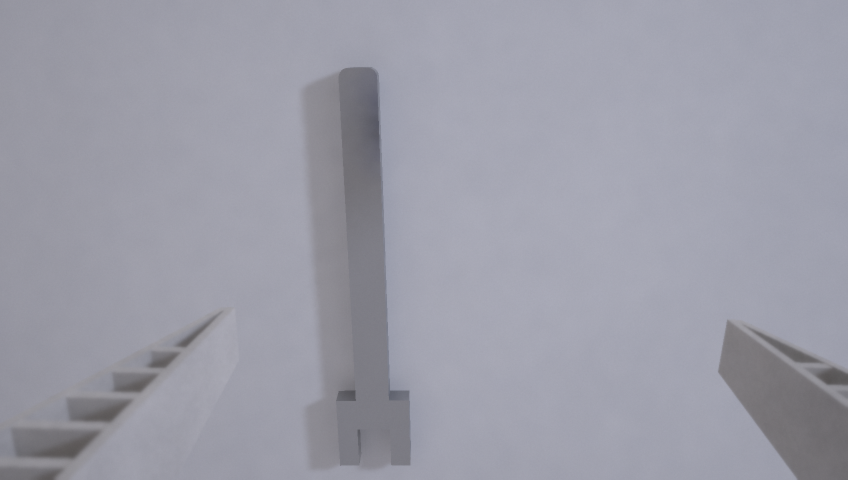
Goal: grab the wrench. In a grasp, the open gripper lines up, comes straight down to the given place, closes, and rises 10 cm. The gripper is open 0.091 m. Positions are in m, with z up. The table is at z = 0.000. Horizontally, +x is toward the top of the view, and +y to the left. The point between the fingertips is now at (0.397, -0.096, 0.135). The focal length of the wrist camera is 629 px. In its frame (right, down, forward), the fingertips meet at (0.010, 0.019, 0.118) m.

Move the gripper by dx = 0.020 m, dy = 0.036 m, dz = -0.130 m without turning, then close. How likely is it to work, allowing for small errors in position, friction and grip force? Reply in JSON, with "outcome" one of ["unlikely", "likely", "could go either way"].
{"outcome": "could go either way"}

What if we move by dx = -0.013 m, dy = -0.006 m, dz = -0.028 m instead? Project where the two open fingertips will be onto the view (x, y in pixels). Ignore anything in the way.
(304, 330) and (689, 339)

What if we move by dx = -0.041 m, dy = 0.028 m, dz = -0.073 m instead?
(229, 351) and (516, 358)

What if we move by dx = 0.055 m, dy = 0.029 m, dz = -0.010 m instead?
(65, 26) and (577, 37)
